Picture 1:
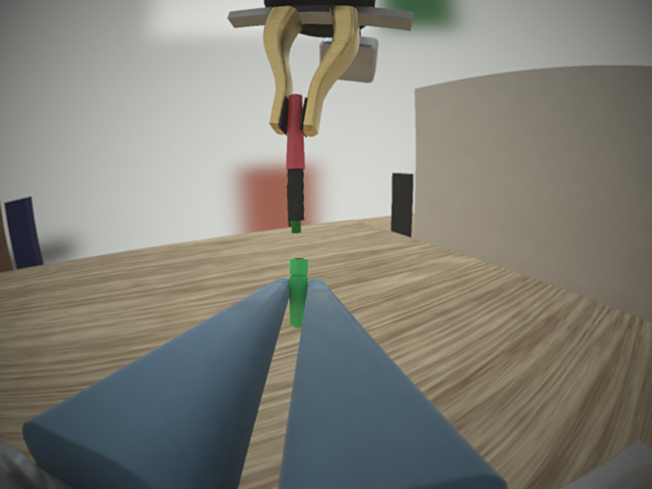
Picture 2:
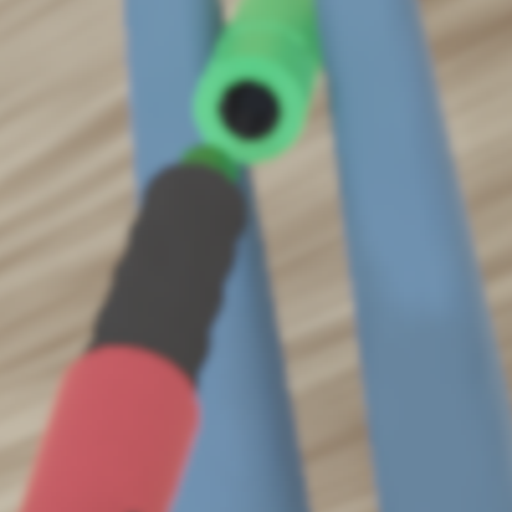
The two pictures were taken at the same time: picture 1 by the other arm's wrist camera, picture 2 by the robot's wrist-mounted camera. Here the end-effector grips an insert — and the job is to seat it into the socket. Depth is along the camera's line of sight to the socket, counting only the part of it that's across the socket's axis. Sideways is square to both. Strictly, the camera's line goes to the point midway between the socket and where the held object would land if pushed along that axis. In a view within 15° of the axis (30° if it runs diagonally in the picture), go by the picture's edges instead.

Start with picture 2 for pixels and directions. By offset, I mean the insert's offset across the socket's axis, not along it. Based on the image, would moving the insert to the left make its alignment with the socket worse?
Yes
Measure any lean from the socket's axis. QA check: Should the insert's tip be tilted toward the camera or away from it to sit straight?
The tip should be tilted 7° away from the camera.
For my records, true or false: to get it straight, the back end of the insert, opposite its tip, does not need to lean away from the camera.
True
